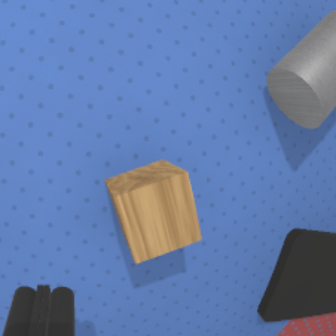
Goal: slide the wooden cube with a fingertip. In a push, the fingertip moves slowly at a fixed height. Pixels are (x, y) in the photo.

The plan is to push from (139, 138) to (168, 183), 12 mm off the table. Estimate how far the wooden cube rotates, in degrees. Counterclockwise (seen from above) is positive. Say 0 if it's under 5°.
-30
